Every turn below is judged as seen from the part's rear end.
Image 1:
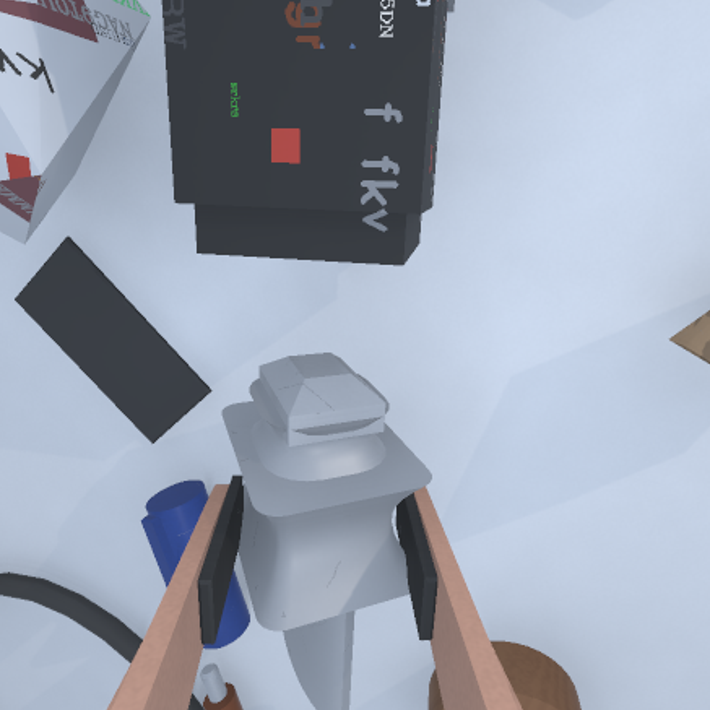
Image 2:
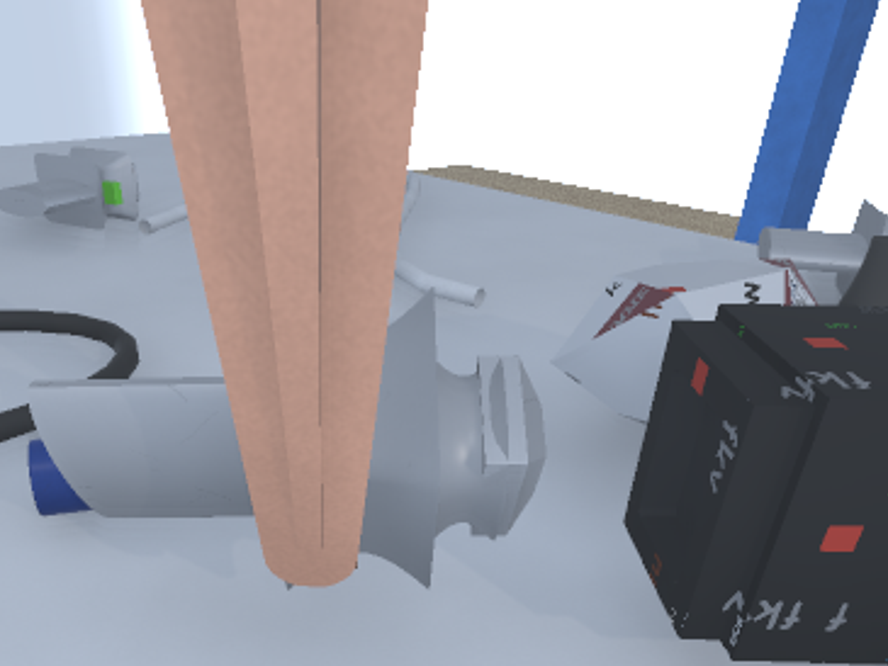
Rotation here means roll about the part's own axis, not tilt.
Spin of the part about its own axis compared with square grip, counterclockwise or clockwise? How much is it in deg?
19 deg clockwise

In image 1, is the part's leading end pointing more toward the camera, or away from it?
toward

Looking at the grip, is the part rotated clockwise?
yes
